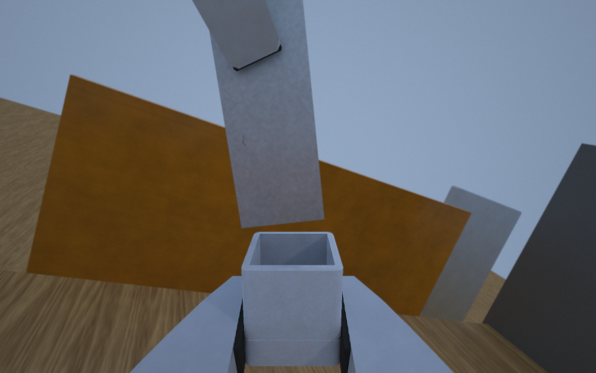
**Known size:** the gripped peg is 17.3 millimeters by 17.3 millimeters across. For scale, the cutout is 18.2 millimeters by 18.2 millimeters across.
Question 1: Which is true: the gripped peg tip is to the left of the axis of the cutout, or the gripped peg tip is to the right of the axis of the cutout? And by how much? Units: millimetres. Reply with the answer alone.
left, 2 mm
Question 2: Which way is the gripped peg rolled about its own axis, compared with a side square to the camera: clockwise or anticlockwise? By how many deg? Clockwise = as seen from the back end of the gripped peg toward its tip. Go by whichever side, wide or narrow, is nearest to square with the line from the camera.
clockwise, 5 degrees
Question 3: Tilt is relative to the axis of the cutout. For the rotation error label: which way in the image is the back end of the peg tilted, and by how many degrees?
Left, 6°
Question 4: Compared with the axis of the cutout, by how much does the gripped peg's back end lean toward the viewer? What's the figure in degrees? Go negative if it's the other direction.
0
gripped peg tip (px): (284, 211)
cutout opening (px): (292, 247)
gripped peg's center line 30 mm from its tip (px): (267, 76)
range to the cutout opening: 7.6 cm
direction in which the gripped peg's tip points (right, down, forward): [0.11, 0.97, 0.22]
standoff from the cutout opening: 9 mm
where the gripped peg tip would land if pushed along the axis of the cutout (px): (285, 247)
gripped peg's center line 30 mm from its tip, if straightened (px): (283, 75)
